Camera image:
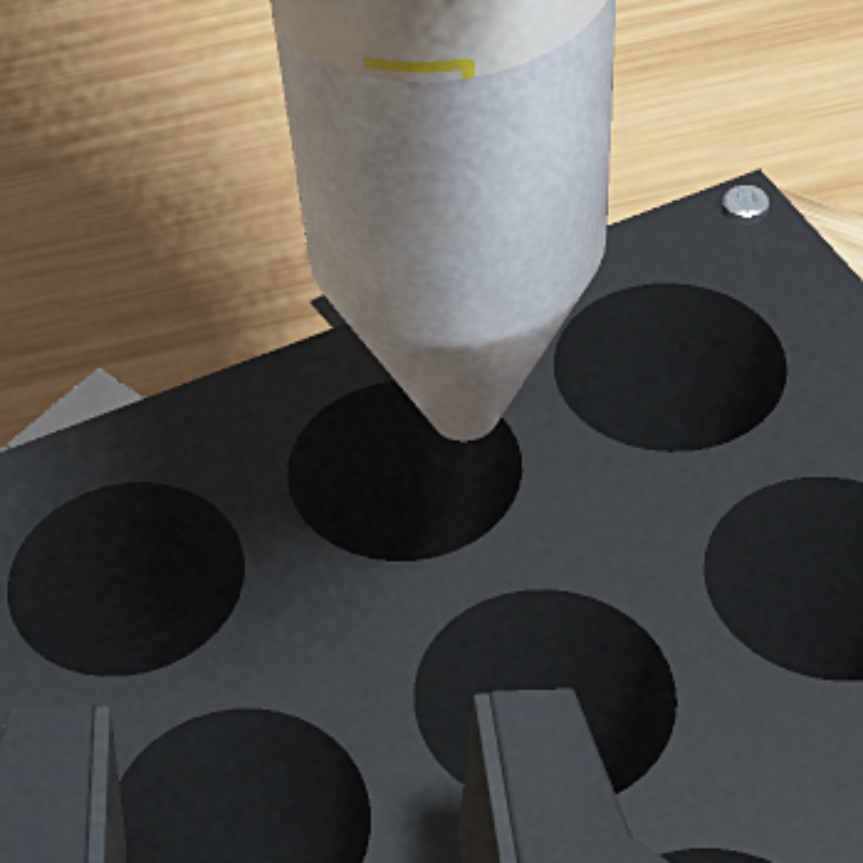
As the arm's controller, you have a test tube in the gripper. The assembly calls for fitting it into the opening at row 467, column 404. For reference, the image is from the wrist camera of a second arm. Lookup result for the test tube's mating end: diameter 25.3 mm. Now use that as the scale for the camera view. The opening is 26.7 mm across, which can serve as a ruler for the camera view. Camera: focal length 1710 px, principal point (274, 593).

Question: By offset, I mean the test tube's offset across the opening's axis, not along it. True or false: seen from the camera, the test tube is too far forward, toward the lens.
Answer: True
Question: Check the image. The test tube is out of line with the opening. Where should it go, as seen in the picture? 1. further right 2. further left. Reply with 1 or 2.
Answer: 2
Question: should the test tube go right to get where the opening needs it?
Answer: no
